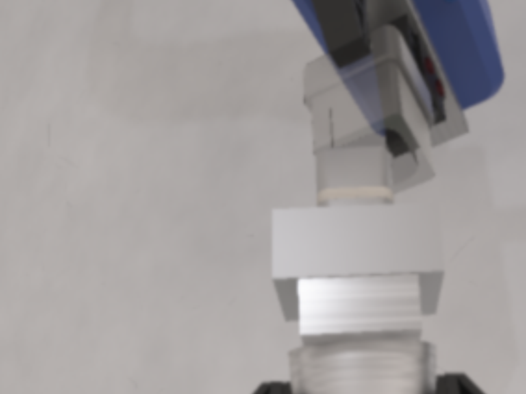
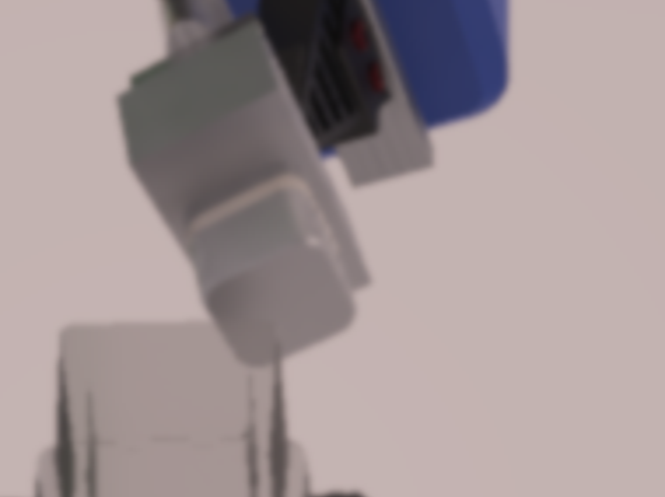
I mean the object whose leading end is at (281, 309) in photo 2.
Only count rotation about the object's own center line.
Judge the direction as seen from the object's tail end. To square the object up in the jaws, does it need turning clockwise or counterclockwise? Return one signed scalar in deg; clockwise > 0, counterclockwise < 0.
0
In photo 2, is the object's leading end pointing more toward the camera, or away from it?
Toward
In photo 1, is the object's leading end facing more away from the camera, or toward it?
Away
